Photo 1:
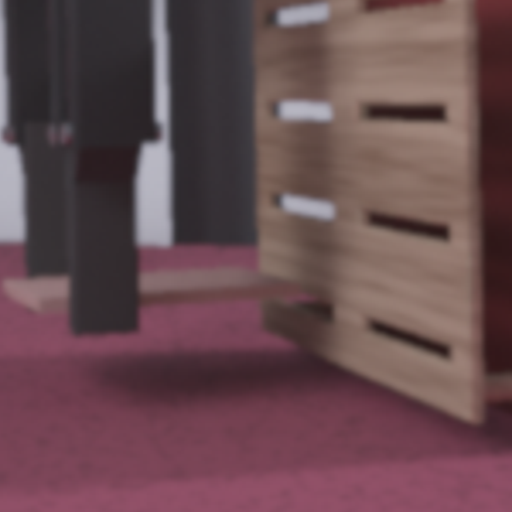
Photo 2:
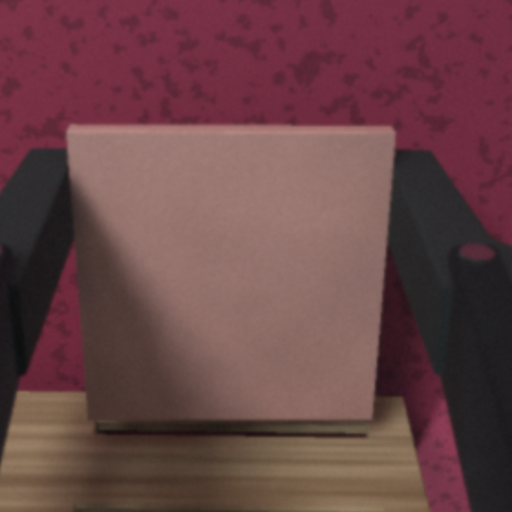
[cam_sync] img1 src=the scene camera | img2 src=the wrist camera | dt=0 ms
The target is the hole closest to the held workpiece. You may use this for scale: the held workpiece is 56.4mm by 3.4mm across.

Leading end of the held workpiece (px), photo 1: (268, 281)
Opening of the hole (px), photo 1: (299, 302)
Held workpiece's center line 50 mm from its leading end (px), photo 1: (68, 293)
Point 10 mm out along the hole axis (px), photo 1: (260, 304)
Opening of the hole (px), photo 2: (232, 428)
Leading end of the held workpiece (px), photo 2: (230, 415)
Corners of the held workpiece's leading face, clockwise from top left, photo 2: (90, 409), (369, 409), (371, 420), (87, 420)
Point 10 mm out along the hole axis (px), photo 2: (232, 389)
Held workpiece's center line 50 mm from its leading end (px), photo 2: (231, 188)
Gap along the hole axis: 8 mm
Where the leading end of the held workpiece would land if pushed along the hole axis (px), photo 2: (230, 446)
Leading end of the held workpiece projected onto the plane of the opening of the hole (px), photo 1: (299, 279)
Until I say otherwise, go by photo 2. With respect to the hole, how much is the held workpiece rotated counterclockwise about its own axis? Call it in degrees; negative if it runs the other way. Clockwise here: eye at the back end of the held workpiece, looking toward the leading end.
1
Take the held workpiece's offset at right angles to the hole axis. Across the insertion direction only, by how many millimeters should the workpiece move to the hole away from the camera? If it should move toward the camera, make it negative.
+6 mm
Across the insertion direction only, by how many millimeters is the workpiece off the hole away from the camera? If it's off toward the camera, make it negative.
-6 mm
